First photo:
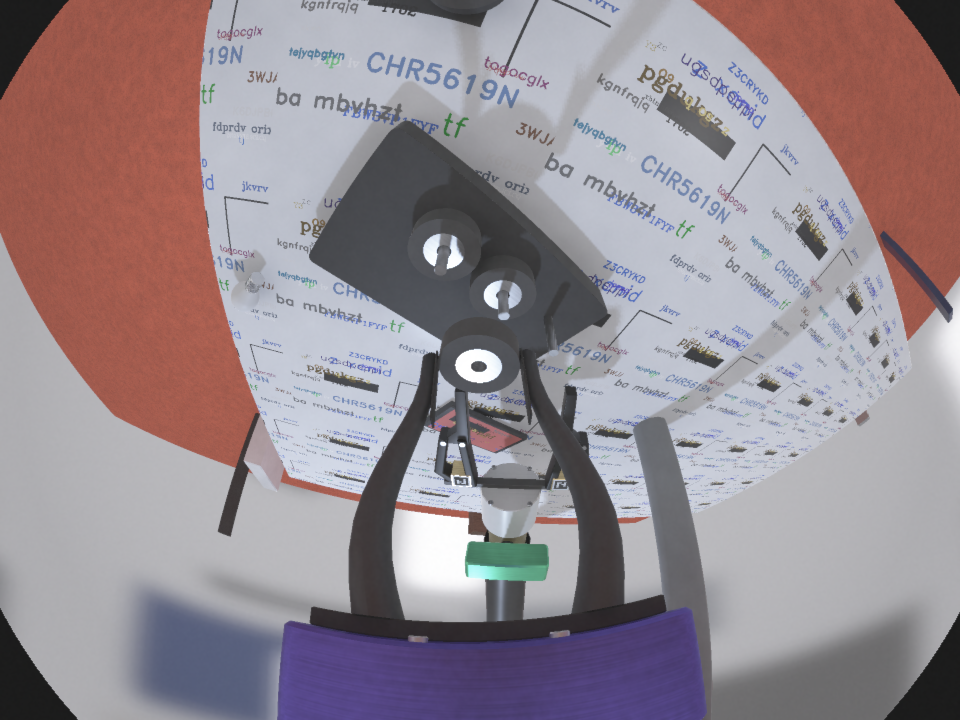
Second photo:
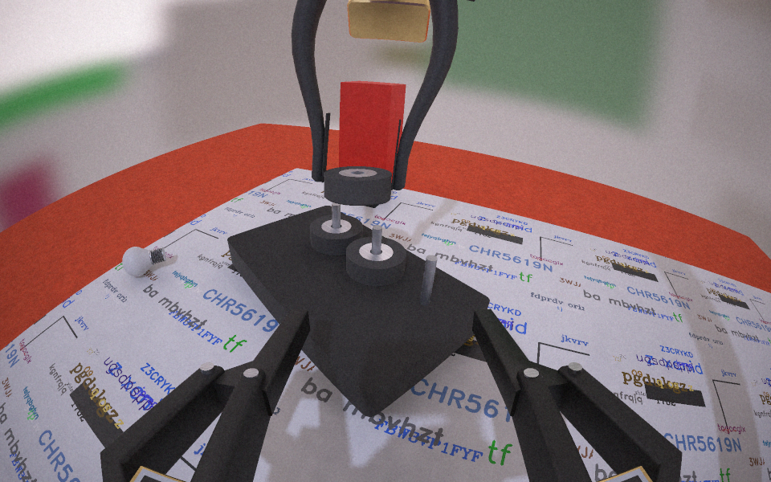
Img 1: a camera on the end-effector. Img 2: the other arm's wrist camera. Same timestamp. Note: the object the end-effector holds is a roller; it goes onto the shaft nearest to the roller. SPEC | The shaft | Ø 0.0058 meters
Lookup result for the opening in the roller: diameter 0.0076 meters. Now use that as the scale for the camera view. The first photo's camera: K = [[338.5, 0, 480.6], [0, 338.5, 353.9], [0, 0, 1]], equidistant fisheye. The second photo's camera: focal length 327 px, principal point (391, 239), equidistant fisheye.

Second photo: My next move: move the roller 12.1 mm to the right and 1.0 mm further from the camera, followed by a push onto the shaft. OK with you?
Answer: Not yet. Swing the roller's back end 6° nearer to the camera, pivoting on its leading end. Then make that move, and slide it straight on.
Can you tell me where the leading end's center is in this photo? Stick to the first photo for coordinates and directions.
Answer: (480, 347)
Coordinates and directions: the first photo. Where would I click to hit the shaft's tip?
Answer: (503, 316)
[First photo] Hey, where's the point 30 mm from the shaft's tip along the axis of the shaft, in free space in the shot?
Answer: (505, 360)
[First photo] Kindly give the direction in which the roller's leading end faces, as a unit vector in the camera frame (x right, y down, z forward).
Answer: [0.04, -0.68, 0.73]
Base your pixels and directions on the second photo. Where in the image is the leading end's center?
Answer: (357, 195)
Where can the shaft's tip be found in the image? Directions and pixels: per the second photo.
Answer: (377, 227)
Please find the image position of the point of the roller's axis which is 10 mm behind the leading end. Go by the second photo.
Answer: (357, 178)
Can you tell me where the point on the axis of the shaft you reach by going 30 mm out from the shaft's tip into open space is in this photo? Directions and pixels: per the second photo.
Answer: (380, 179)
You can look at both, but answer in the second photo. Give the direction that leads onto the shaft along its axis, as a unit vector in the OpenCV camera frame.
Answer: [-0.07, 0.86, 0.50]
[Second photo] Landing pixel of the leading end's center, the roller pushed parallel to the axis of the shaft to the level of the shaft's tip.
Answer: (356, 227)
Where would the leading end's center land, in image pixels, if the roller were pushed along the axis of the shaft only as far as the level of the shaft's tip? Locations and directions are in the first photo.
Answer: (480, 318)
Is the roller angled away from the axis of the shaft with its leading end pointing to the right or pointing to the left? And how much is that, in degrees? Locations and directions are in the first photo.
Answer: right, 1°
